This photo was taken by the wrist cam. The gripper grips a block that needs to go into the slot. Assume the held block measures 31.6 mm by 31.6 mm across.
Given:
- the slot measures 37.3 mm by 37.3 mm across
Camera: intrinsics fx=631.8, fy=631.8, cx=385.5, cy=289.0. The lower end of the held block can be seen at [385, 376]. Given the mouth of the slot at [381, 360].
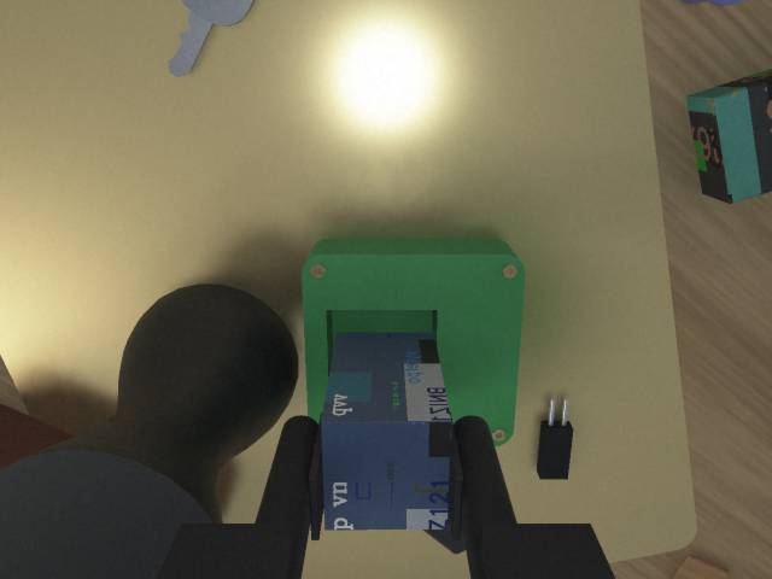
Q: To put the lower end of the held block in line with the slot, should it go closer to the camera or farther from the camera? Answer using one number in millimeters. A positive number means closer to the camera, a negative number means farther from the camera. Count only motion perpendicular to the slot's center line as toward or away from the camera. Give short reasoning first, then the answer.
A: Tip at [385, 376], slot at [381, 360]
Gap along the axis ≈ 8.0 mm
Pushed straight in, it lands at [385, 365]
Its miss has a component of 4.9 px farther from the camera
Scale that way ≈ 2.64 px/mm
Offset = 4.9 / 2.64 = 1.9 mm
=> +1.9
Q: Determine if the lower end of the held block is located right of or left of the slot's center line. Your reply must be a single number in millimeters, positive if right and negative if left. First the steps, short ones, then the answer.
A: Tip at [385, 376], slot at [381, 360]
Gap along the axis ≈ 8.0 mm
Pushed straight in, it lands at [385, 365]
Its miss has a component of 3.6 px right
Scale that way ≈ 2.89 px/mm
Offset = 3.6 / 2.89 = 1.2 mm
=> +1.2
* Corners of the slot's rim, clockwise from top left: [326, 309], [437, 309], [434, 408], [329, 408]
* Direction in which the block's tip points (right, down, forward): [0.00, -0.32, 0.95]
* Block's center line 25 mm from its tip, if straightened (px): [385, 413]
